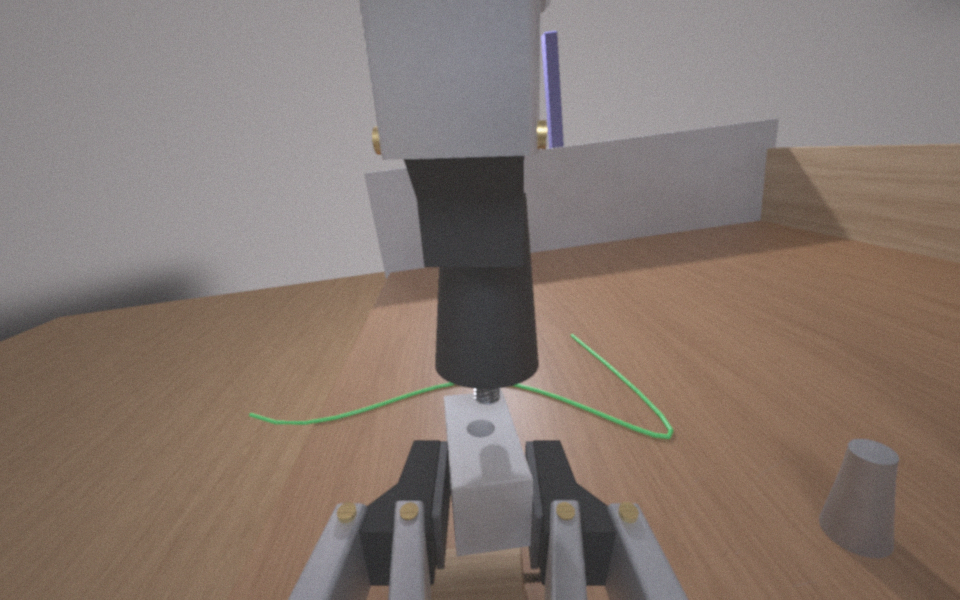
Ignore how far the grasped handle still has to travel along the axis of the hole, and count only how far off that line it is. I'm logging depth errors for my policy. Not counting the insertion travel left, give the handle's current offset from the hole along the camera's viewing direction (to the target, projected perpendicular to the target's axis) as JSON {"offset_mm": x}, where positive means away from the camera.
{"offset_mm": 3.7}
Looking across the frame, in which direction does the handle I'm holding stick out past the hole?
To the right.
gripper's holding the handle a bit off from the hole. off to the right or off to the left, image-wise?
to the right
